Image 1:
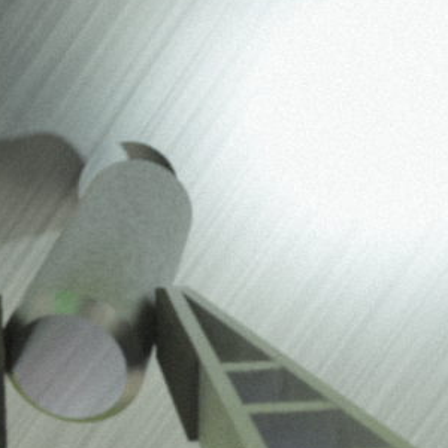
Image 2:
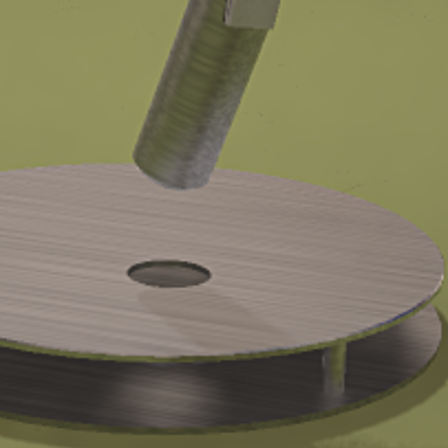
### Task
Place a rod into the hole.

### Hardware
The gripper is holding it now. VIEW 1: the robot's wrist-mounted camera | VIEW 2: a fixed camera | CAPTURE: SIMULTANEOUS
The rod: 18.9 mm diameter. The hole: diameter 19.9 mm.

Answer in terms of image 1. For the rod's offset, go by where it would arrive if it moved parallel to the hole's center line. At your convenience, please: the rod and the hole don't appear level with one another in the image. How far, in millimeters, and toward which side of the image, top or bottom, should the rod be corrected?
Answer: Toward the bottom, 1 mm

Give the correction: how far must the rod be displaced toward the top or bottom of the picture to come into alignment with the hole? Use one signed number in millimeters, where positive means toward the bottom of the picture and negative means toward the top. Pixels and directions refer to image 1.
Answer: +1 mm

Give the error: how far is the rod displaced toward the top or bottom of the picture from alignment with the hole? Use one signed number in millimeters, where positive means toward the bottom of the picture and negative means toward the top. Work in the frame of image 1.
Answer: -1 mm

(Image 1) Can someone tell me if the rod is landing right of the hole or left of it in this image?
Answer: It's landing left of it.

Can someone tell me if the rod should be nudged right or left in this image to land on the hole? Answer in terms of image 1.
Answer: It should be nudged right.

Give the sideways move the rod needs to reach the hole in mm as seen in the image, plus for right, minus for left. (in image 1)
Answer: +2 mm

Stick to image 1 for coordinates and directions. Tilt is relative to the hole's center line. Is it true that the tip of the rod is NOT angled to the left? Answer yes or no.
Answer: yes

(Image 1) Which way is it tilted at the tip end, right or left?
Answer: right

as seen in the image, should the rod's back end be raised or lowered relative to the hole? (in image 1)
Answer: it should be raised.
